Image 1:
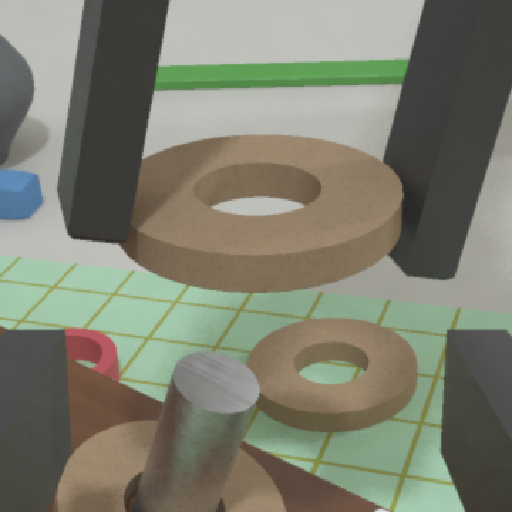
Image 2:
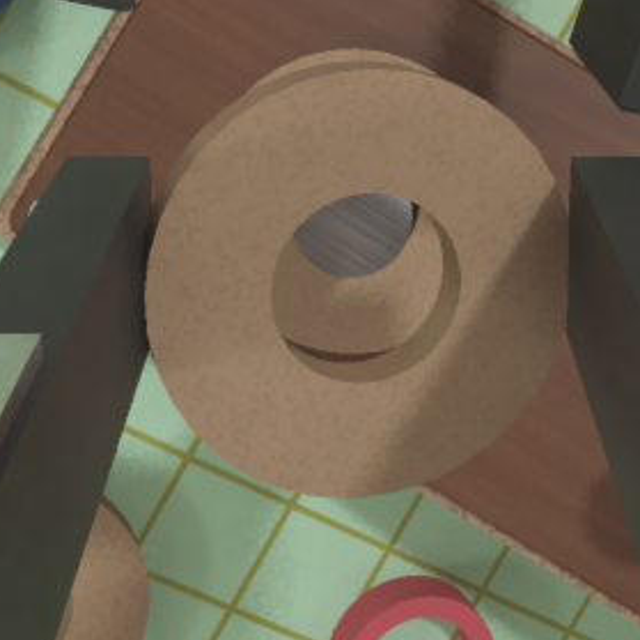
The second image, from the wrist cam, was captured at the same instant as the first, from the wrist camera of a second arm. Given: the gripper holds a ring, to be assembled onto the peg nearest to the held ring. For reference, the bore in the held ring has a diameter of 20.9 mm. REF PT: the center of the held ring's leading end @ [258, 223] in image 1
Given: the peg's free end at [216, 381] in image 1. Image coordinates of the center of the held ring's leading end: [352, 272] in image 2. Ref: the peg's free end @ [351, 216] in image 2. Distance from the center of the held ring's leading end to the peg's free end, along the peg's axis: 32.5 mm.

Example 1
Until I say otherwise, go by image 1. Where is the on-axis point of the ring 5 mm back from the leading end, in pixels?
[257, 196]

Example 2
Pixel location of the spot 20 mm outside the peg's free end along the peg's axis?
[244, 296]

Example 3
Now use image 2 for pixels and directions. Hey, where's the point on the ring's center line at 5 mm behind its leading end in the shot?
[363, 285]

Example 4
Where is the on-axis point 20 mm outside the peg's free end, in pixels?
[350, 227]

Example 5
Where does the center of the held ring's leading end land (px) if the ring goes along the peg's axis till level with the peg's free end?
[353, 246]

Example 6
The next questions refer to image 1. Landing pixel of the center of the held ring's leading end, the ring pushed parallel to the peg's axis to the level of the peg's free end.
[211, 366]

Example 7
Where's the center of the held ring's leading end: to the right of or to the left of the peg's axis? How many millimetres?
left, 2 mm

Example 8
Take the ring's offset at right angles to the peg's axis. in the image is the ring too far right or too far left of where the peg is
too far left

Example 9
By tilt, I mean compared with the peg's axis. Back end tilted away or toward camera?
away

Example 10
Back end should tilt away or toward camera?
toward

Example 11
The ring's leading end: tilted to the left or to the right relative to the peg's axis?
right

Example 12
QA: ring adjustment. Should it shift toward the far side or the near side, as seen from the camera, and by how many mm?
Near side, 4 mm

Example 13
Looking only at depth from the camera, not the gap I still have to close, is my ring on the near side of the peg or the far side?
It's on the far side.

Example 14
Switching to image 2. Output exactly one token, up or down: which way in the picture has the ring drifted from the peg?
down

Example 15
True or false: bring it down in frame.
False
